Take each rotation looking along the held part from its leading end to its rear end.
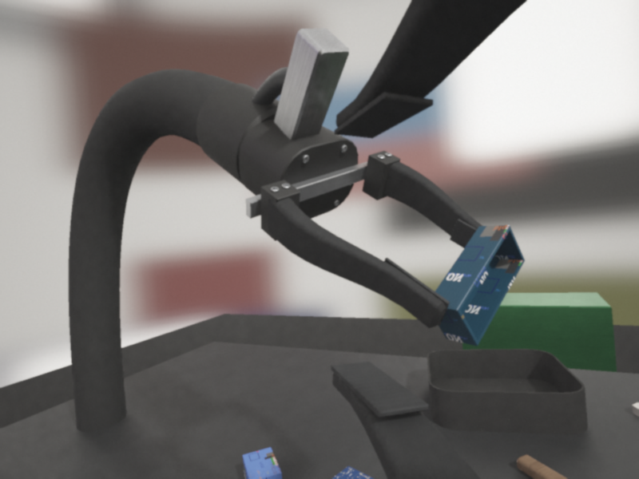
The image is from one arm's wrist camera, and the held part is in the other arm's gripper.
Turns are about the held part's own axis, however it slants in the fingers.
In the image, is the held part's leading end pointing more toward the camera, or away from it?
toward

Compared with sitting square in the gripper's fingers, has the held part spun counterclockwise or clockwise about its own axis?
counterclockwise
